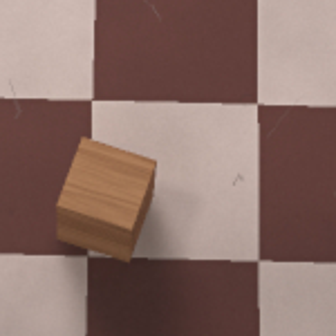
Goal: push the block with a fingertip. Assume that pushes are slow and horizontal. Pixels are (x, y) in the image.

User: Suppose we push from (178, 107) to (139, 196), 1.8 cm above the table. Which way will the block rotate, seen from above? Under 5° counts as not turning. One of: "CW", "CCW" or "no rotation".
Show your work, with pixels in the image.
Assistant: In the image, it goes mostly down.
The center of mass is at (106, 200).
The push's line passes right of the center of mass.
Pushing down, right of the center of mass, turns it clockwise.
Answer: CW
